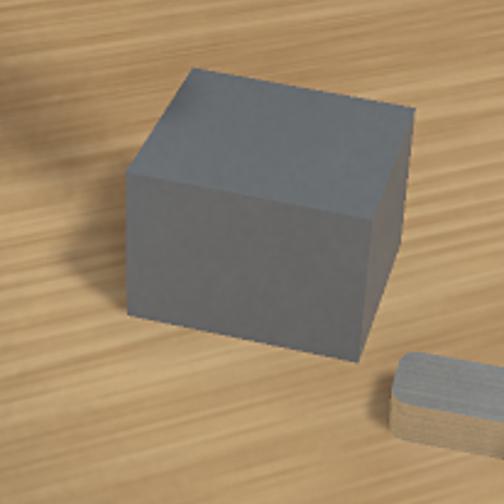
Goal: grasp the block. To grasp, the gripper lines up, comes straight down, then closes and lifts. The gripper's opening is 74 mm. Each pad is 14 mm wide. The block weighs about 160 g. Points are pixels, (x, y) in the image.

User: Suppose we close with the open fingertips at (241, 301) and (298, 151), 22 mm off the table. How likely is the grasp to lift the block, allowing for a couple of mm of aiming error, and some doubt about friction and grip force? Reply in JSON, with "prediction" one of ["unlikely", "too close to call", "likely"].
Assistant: {"prediction": "likely"}
